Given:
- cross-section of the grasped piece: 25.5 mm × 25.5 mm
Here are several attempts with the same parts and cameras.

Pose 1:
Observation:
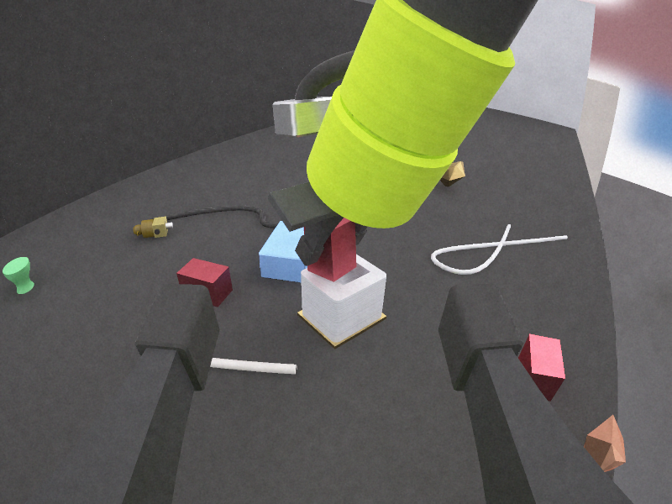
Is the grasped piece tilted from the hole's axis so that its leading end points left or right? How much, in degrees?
Right, 4°
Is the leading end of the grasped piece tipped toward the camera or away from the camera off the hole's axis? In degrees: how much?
Toward, 4°
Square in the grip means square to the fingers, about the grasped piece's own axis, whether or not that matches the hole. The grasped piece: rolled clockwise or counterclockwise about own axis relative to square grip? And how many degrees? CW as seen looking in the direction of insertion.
Counterclockwise, 10°
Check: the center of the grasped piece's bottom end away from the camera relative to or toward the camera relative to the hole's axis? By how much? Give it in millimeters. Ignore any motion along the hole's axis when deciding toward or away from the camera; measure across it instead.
Toward, 4.3 mm
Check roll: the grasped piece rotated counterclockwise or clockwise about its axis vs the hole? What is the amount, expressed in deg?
Counterclockwise, 10°
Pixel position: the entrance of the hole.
[345, 270]
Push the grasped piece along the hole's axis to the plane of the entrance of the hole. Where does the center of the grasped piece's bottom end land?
[332, 272]
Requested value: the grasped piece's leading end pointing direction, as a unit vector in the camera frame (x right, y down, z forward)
[0.06, 0.89, 0.45]

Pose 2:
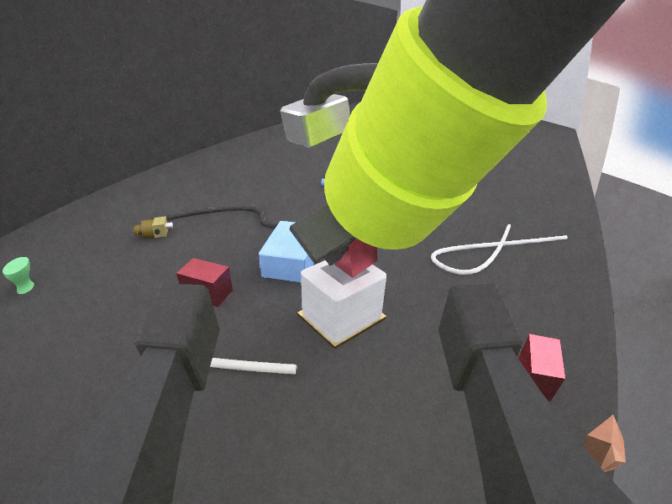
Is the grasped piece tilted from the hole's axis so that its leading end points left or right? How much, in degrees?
Right, 7°
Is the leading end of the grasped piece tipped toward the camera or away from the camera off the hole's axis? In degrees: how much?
Away, 9°
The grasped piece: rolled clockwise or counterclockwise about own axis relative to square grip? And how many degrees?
0°
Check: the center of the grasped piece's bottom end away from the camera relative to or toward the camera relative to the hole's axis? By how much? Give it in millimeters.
Away, 6.6 mm
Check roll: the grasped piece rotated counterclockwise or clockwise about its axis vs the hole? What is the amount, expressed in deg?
0°
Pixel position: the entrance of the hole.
[345, 270]
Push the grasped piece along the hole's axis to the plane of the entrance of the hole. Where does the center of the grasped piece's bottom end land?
[353, 265]
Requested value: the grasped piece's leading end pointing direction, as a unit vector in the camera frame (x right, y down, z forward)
[0.13, 0.76, 0.64]

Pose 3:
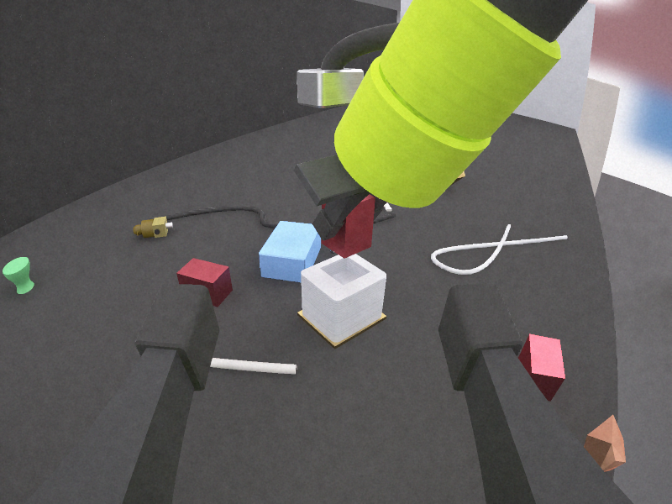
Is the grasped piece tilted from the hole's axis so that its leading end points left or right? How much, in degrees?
0°
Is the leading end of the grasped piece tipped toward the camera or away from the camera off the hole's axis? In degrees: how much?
0°
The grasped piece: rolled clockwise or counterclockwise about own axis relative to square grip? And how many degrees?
0°
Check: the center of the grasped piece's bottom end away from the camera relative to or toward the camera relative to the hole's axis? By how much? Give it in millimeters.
0.0 mm
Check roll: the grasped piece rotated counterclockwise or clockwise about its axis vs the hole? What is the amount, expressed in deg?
0°
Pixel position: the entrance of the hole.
[345, 270]
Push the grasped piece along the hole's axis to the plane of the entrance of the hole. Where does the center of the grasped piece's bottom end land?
[345, 270]
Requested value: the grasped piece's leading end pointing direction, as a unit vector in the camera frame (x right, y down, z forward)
[-0.01, 0.85, 0.52]

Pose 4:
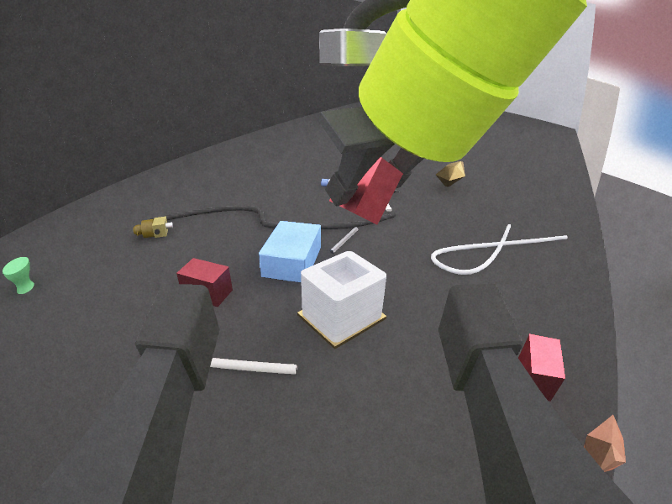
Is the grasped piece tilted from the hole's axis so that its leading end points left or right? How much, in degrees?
Left, 24°
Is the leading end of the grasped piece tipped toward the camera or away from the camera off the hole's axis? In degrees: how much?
Toward, 26°
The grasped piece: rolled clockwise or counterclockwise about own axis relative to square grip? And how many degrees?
Counterclockwise, 1°
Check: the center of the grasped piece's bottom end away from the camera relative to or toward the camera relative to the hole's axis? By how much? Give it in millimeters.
Toward, 6.4 mm
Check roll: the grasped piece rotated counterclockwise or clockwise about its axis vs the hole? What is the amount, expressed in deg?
Clockwise, 2°
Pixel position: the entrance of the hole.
[345, 270]
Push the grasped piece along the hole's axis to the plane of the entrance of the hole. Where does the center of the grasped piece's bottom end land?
[349, 275]
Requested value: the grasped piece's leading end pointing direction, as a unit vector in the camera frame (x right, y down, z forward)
[-0.45, 0.89, 0.11]

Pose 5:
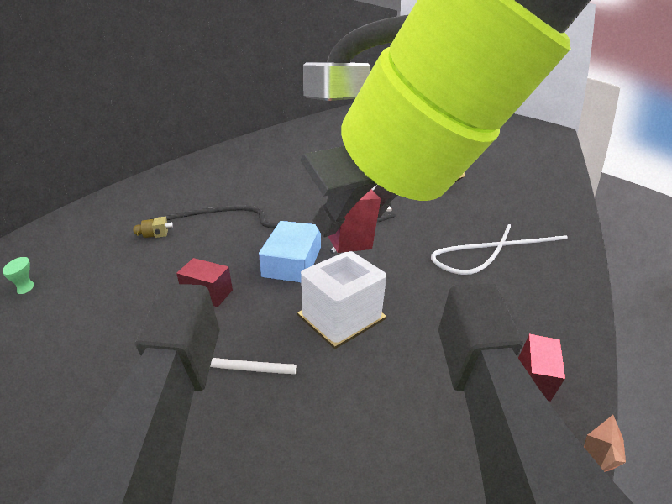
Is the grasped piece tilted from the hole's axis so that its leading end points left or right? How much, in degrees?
Left, 4°
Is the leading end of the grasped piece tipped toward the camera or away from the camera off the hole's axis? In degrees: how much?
Away, 1°
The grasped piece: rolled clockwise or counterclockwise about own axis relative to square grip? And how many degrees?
Clockwise, 21°
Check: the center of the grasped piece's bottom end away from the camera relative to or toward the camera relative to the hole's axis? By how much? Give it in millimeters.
Toward, 2.0 mm
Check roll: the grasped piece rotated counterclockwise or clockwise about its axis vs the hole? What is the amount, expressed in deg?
Clockwise, 21°
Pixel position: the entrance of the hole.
[345, 270]
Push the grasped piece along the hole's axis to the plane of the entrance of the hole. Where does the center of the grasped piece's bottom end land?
[347, 271]
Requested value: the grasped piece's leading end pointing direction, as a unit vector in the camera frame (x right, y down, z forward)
[-0.09, 0.84, 0.53]

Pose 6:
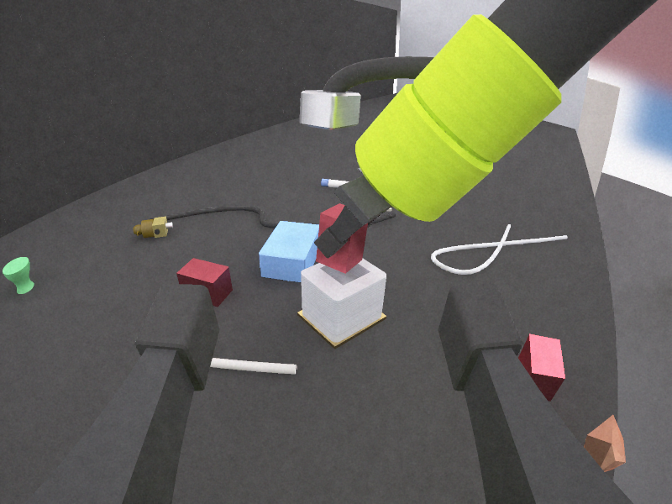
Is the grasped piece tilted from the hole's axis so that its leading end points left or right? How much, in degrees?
Left, 5°
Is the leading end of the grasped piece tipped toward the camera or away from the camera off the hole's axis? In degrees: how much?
Toward, 3°
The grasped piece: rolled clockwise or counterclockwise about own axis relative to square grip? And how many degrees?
0°
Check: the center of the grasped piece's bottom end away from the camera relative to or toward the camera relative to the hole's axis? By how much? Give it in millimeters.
Away, 3.4 mm
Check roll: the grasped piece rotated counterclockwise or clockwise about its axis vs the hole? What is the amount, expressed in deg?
Counterclockwise, 19°
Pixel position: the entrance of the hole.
[345, 270]
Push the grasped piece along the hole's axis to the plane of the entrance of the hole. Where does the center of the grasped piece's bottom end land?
[339, 267]
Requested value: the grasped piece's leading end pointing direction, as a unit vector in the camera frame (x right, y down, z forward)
[-0.10, 0.88, 0.47]

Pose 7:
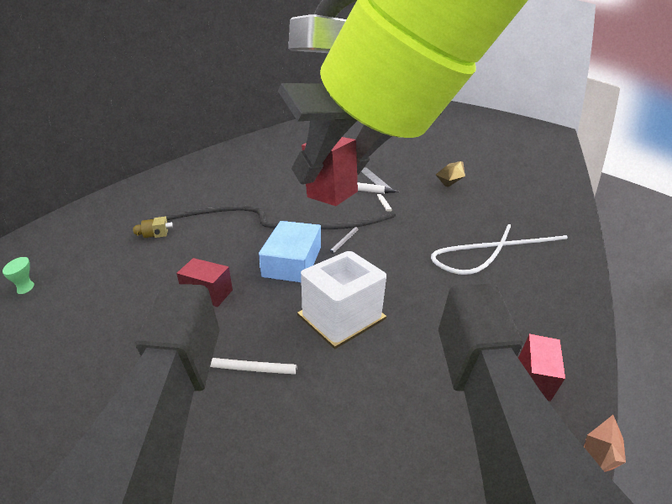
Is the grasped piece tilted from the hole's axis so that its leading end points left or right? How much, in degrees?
Right, 5°
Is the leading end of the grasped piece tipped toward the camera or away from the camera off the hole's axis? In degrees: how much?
Away, 3°
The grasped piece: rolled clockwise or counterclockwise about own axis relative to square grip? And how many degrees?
Counterclockwise, 13°
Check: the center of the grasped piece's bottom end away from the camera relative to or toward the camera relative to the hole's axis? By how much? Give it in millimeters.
Away, 11.5 mm
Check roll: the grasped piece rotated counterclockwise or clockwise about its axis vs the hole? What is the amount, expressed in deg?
Counterclockwise, 13°
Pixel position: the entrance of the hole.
[345, 270]
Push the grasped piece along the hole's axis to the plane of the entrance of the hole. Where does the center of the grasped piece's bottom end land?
[331, 261]
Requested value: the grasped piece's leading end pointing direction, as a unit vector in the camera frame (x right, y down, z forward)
[0.07, 0.82, 0.56]

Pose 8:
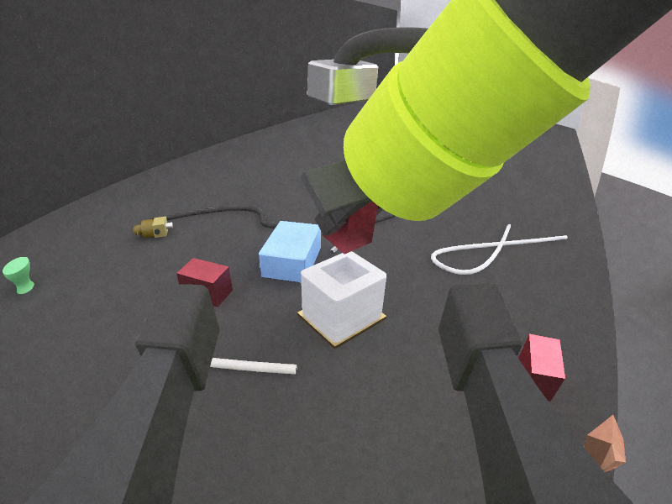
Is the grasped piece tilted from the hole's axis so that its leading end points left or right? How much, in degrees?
Left, 4°
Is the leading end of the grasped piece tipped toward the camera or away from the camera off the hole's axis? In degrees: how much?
Away, 7°
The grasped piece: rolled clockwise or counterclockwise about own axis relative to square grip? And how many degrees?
0°
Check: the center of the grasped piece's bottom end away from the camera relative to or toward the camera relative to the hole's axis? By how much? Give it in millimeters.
Away, 2.5 mm
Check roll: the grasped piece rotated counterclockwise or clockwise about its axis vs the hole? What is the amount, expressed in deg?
Clockwise, 1°
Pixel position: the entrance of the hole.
[345, 270]
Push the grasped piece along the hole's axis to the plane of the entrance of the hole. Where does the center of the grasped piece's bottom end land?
[345, 268]
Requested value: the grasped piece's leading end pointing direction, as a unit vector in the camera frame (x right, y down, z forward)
[-0.07, 0.78, 0.62]
